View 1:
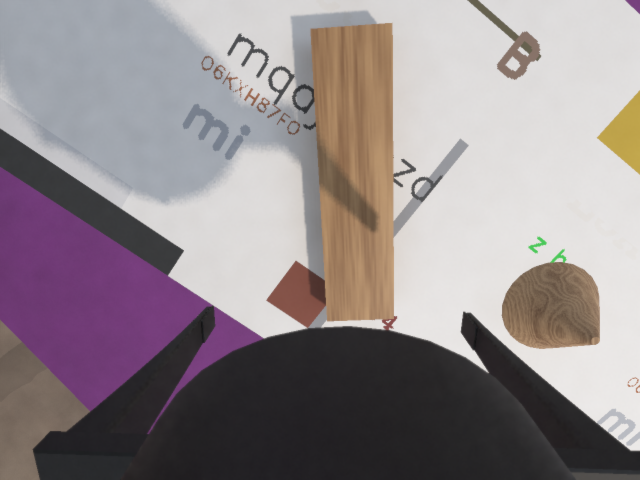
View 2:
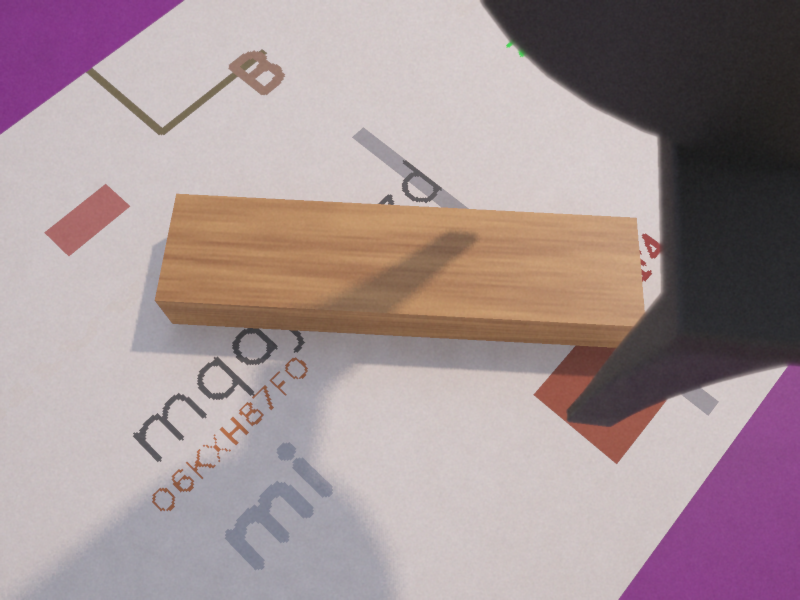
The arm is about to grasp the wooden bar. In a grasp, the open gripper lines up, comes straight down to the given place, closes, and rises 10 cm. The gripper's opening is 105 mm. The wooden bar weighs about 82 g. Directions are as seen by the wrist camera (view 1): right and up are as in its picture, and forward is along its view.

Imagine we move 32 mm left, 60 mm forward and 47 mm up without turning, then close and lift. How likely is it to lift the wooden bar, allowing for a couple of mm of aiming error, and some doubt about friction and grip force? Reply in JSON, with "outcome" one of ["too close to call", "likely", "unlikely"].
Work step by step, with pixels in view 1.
Open fingertips: (190, 216) and (367, 218)
Their height above the table: 12 mm
Way in: a finger hits the wooden bar at (368, 230).
Answer: {"outcome": "unlikely"}

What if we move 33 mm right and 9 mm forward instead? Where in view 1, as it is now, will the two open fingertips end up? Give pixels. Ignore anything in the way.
(292, 312) and (527, 318)

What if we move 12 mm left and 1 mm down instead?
(187, 317) and (433, 323)
